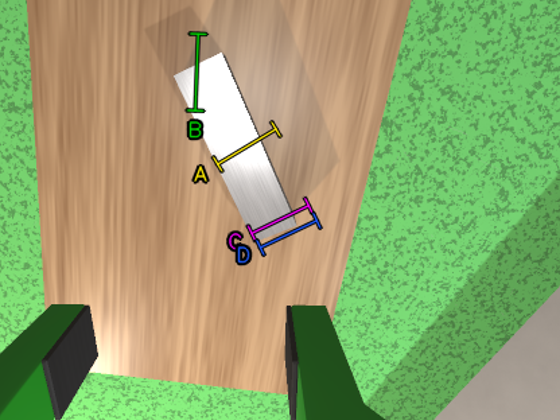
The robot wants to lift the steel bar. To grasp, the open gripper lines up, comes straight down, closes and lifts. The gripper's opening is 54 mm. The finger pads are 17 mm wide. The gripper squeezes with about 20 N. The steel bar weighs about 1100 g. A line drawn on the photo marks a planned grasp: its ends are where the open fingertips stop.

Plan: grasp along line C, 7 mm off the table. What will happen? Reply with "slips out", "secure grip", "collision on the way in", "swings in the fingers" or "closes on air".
swings in the fingers
